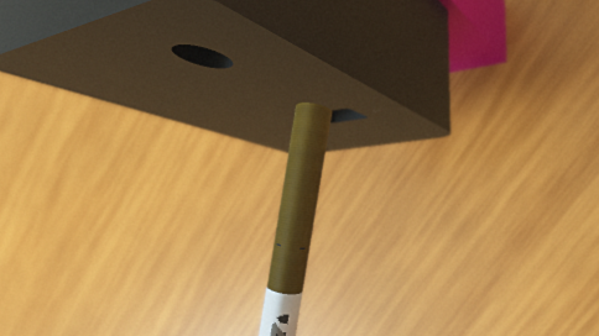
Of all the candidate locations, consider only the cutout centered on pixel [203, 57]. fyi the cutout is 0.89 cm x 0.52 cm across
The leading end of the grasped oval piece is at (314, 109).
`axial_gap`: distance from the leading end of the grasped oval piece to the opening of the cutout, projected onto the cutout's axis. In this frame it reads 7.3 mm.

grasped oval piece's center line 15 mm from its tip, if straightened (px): (313, 243)
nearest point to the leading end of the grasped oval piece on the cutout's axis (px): (202, 117)
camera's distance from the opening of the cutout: 7.2 cm
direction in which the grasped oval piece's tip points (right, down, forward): [0.16, -0.99, -0.02]
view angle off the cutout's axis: 70°
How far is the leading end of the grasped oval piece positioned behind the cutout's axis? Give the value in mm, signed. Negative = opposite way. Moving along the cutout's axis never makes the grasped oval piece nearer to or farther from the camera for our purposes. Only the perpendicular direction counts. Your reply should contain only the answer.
-4.7
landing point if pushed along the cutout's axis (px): (314, 46)
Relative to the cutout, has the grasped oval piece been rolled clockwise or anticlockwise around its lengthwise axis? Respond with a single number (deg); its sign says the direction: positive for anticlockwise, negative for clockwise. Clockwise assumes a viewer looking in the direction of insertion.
-33
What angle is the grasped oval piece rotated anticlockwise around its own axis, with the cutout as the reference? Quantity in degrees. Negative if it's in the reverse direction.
-33
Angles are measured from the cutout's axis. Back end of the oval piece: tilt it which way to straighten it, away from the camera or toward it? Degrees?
Toward the camera, 7°
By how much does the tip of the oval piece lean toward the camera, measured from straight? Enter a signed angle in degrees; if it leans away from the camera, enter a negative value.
7°
